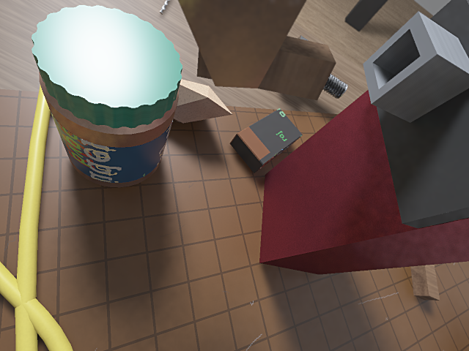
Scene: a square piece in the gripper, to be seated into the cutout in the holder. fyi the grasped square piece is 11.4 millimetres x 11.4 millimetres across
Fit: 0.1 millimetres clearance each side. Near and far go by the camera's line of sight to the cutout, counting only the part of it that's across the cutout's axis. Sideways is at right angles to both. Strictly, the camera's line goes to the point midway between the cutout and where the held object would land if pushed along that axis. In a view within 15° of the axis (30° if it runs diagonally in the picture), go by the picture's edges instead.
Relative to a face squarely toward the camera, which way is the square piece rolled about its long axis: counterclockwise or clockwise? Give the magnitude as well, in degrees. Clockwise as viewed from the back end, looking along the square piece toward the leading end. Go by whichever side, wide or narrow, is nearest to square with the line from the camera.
clockwise, 23°

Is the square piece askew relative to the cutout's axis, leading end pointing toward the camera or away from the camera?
toward

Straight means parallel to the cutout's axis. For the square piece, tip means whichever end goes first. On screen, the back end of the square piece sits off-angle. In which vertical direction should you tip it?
Up

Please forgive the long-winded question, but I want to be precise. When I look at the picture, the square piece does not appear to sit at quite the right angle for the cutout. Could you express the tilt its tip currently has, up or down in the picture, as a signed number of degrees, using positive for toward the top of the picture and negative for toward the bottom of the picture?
+12°

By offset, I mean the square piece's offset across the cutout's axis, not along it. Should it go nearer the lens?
Yes

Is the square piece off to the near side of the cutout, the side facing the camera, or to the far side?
far

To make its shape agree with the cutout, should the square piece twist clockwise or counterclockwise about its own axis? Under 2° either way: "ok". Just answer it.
clockwise
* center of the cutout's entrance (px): (393, 59)
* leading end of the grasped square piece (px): (322, 72)
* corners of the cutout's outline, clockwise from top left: (372, 62), (409, 28), (420, 56), (378, 89)
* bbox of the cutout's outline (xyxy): [372, 28, 420, 89]
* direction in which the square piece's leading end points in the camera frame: [0.98, 0.16, 0.10]
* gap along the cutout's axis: 14.6 mm
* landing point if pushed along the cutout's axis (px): (360, 91)
